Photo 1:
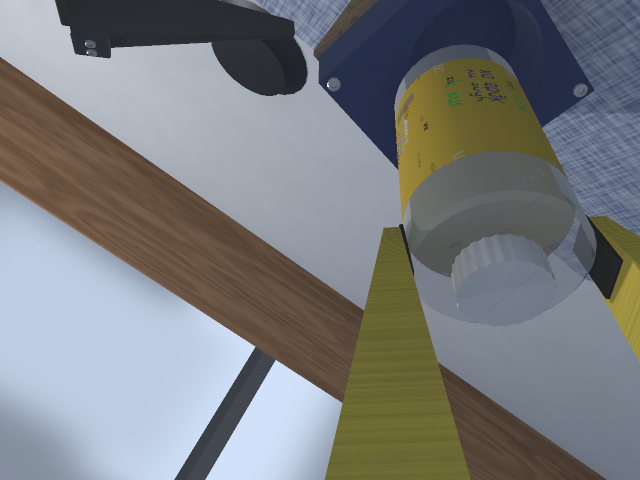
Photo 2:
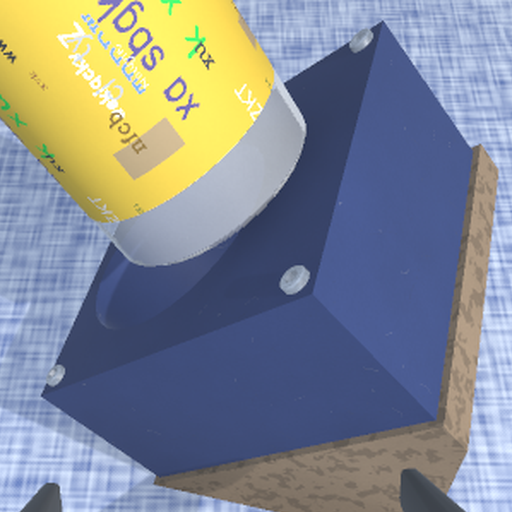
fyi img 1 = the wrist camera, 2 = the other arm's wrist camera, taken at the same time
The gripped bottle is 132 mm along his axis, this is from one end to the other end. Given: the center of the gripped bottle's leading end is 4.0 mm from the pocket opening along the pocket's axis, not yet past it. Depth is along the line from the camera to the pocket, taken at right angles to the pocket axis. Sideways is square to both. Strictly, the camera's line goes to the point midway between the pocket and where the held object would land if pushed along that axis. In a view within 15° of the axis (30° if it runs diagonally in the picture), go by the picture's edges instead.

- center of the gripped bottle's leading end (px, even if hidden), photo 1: [454, 103]
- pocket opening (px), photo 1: [475, 69]
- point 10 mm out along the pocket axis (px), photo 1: [480, 75]
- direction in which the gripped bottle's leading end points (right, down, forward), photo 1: [0.08, -0.66, 0.75]
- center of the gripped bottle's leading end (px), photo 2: [212, 188]
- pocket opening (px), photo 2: [174, 234]
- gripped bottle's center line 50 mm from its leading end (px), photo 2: [93, 30]
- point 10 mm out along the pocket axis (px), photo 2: [150, 211]
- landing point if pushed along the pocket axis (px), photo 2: [221, 198]
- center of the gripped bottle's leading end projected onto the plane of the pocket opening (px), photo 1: [453, 100]
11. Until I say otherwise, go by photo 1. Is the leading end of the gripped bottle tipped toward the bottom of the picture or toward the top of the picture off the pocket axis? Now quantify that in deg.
up, 6 degrees
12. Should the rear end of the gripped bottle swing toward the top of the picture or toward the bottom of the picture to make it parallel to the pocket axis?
up
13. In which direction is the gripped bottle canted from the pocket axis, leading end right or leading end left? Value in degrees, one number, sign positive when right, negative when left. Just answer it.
4
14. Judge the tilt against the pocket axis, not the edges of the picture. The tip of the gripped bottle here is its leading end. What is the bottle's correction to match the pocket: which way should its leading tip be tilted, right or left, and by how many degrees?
Left, 4 degrees
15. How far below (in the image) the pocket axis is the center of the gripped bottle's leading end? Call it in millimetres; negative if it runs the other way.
16.0
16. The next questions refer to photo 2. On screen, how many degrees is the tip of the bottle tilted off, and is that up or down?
7°, down
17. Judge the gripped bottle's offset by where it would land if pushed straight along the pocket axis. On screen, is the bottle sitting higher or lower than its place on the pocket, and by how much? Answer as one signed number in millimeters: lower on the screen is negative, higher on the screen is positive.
+16.6 mm
